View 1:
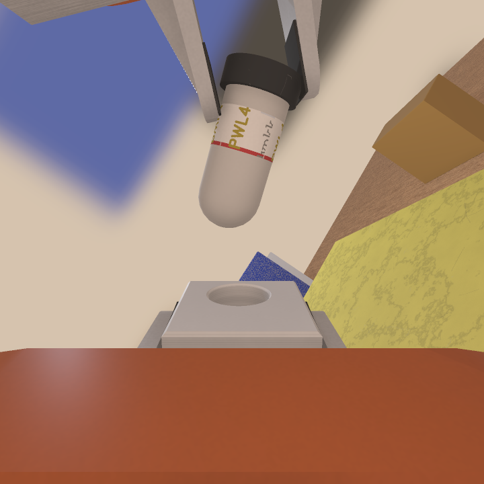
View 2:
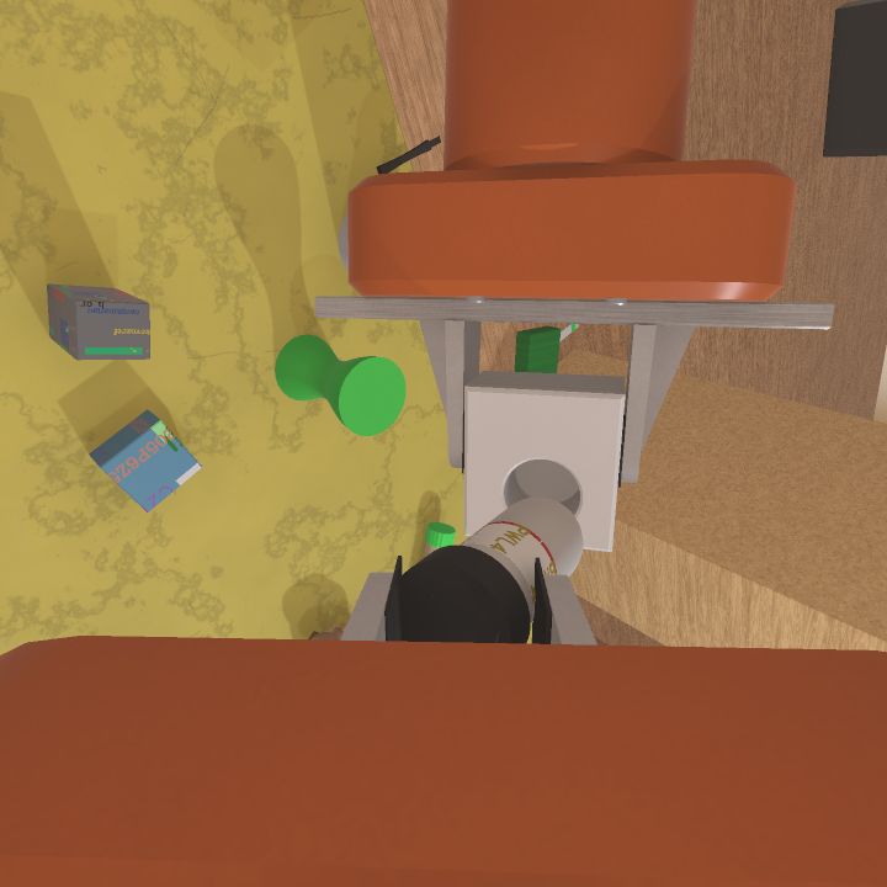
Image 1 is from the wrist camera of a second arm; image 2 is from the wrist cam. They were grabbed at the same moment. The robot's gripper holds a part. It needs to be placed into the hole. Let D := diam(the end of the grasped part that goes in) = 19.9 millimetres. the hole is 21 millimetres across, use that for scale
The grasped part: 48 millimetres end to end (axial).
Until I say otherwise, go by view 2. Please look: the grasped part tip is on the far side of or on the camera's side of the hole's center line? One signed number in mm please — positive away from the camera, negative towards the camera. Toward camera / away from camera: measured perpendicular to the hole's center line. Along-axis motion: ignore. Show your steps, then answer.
View 2: leading end at x=554, y=526, hole at x=541, y=496
View 1: leading end at x=221, y=225, hole at x=238, y=293
Let g be the gap along the axis, d the offset away from view 2's camera, and s the offset to the right in view 2
s ≈ 5.1 mm
In view 2 it looks 5.8 mm out along the axis: 0.38 g + 0.93 d - 0.04 s = 5.8
In view 1 it looks 21.8 mm out along the axis: 0.94 g + 0.34 d + 0.07 s = 21.8
Solving: g = 24.0 mm, d = -3.4 mm
Final answer: -3.4
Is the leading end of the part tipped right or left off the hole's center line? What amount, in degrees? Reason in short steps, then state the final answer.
Leading end at x=554, y=526
30 mm back along its center line: x=496, y=580
If it were straight, that would be at x=539, y=589
The difference has a component of 43.5 px left
At about 5.26 px/mm, that's 43.5 / 5.26 = 8.3 mm
Its tail end leans asin(8.3 / 30) = 16° that way, so its leading end points right
Final answer: Right, 16 degrees
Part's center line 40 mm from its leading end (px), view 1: x=256, y=100
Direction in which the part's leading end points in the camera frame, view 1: [-0.28, 0.94, 0.19]
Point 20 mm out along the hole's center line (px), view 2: x=532, y=525
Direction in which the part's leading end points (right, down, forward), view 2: [0.52, -0.25, 0.82]
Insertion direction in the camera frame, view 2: [0.26, -0.28, 0.92]
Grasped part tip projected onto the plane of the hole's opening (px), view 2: x=562, y=490
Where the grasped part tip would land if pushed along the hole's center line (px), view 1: x=222, y=296
